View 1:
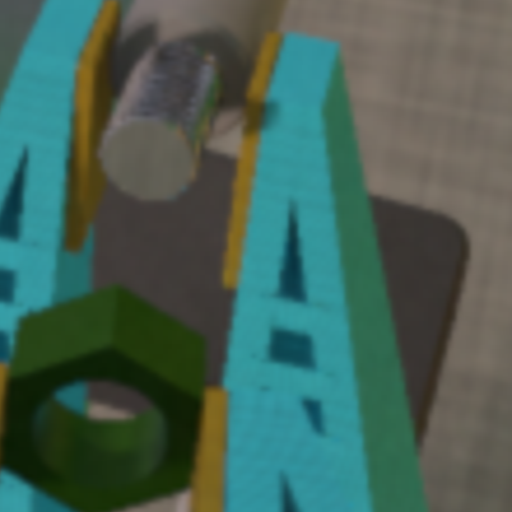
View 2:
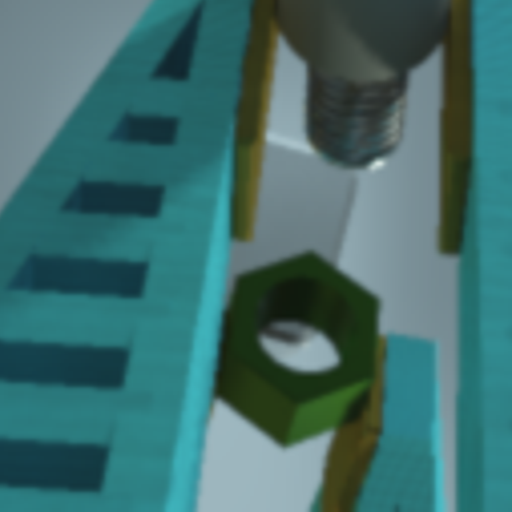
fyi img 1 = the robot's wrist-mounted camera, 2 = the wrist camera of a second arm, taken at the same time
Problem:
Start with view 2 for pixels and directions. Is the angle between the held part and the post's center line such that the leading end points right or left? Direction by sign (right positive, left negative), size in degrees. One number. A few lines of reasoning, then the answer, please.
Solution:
Leading end at (306, 322)
10 mm back along its center line: (284, 388)
If it were straight, that would be at (302, 390)
The difference has a component of 17.8 px left
At about 11.32 px/mm, that's 17.8 / 11.32 = 1.6 mm
Its back end leans asin(1.6 / 10) = 9° that way, so its leading end points right
=> 9
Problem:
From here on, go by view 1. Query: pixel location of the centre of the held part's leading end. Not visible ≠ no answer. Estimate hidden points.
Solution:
(108, 368)
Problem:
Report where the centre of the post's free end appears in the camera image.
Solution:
(147, 160)
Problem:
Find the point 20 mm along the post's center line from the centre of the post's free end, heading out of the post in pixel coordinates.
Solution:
(86, 311)
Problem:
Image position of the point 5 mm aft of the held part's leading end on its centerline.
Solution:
(102, 417)
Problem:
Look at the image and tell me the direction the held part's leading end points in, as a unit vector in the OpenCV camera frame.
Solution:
[0.04, -0.44, 0.90]
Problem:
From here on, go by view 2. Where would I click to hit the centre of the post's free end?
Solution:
(353, 130)
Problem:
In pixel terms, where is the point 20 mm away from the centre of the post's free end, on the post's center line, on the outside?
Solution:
(342, 286)
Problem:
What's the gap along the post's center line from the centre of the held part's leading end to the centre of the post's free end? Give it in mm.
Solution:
25.6 mm
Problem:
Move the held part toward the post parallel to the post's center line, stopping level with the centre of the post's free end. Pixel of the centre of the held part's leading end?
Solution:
(317, 126)
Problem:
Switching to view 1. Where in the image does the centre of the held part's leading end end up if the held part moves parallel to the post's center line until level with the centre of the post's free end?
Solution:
(183, 167)
